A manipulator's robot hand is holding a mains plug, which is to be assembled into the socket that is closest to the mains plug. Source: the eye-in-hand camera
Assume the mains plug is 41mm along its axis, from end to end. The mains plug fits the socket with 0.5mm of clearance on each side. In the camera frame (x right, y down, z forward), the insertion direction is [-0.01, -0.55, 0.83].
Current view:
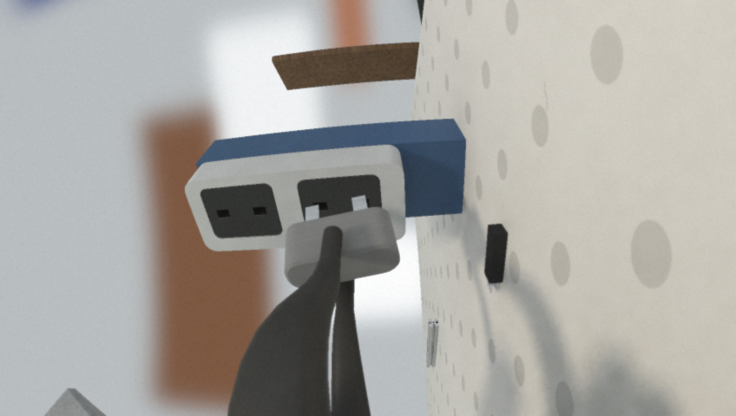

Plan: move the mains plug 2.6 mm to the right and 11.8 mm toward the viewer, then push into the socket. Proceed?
Not yet. That move goes the wrong way. Swing the mains plug's rear end 8° to the left and 5° toward the viewer, pivoting on its leading end. Twist it 5° clockwise, as seen from its rear end. Move the mains plug 2.6 mm to the right and 11.8 mm away from the viewer. Then guide it straight in.

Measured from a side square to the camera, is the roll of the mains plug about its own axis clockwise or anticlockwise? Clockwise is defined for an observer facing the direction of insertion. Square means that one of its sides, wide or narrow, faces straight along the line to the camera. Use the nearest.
Anticlockwise
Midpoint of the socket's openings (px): (341, 205)
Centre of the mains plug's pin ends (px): (335, 204)
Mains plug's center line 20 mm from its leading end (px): (338, 233)
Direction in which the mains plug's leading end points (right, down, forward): [-0.13, -0.63, 0.77]
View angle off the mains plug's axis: 39°
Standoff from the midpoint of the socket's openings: 17.2 mm
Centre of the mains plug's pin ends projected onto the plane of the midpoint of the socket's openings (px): (338, 185)
